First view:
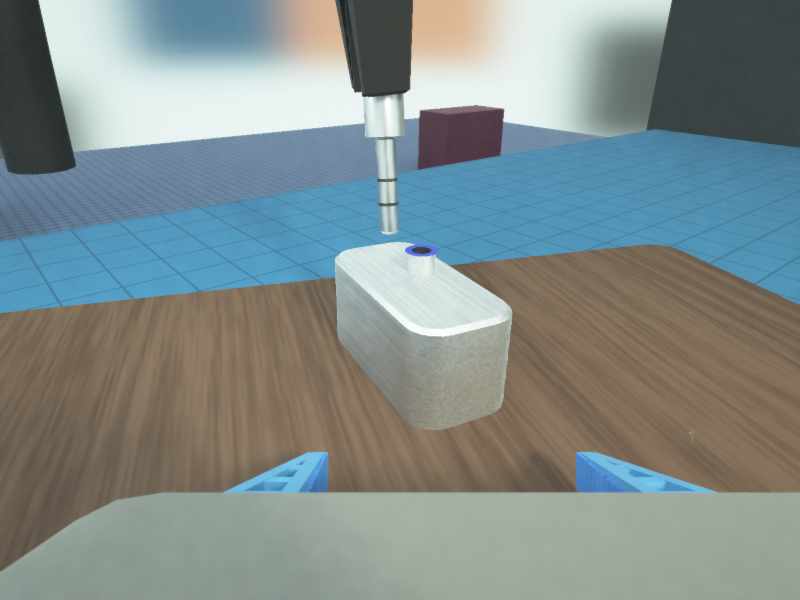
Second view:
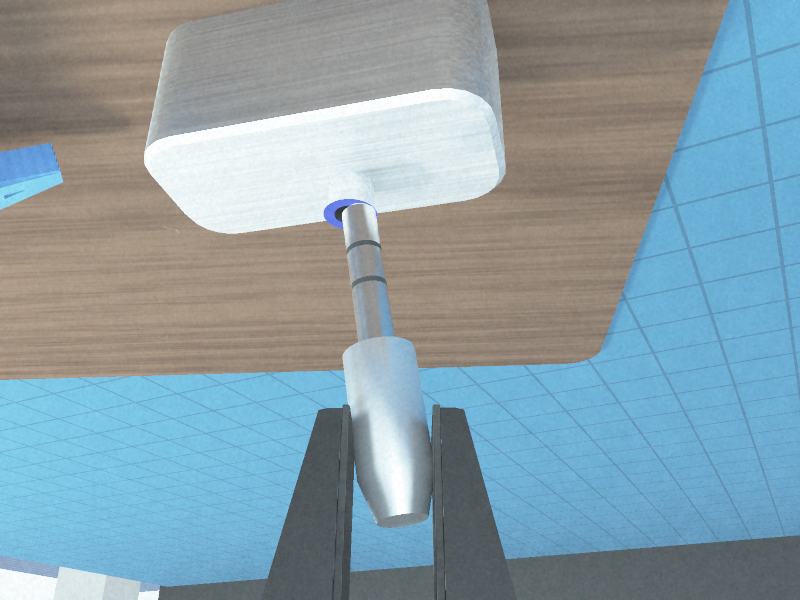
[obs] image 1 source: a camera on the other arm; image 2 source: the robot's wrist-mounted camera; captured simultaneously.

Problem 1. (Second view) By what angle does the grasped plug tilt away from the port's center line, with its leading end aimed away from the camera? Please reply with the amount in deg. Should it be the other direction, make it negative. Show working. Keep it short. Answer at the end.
If it were straight, the grasped plug would be seen about 55° from end-on
It's seen about 54° from end-on
Its back end leans 55 - 54 = 1° toward the camera, so its leading end points away from the camera
=> 1
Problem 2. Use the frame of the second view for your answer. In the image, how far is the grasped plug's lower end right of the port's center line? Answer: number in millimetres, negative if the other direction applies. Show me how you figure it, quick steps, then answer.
Leading end at (358, 209), port at (350, 214)
Gap along the axis ≈ 5.9 mm
Pushed straight in, it lands at (358, 184)
Its miss has a component of 7.3 px right
Scale that way ≈ 5.09 px/mm
Offset = 7.3 / 5.09 = 1.4 mm
=> 1.4
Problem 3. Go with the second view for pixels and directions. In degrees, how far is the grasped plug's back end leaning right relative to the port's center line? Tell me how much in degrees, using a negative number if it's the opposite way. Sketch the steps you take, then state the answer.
Leading end at (358, 209)
50 mm back along its center line: (395, 468)
If it were straight, that would be at (349, 473)
The difference has a component of 45.7 px right
At about 6.4 px/mm, that's 45.7 / 6.4 = 7.1 mm
Its back end leans asin(7.1 / 50) = 8° that way, so its leading end points left
=> 8
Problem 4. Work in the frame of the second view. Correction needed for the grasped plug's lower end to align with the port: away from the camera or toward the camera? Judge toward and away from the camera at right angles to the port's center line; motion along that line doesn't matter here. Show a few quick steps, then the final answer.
The second view: leading end at (358, 209), port at (350, 214)
The first view: leading end at (389, 233), port at (421, 250)
Let g be the gap along the axis, d the offset away from the second view's camera, and s the offset to the right in the second view
s ≈ 1.4 mm
In the second view it looks -1.0 mm out along the axis: 0.83 g + 0.56 d = -1.0
In the first view it looks -10.4 mm across the axis (right is positive): 0.98 d - 0.19 s = -10.4
Solving: g = 5.8 mm, d = -10.3 mm
=> away
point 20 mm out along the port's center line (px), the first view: (423, 190)
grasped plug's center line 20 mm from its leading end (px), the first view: (386, 169)
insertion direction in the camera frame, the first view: [-0.01, 0.90, 0.43]
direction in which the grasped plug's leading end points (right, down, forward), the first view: [0.04, 0.95, 0.30]
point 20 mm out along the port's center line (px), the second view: (347, 301)
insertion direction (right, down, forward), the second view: [0.00, -0.88, 0.47]
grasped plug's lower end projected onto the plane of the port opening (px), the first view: (389, 250)
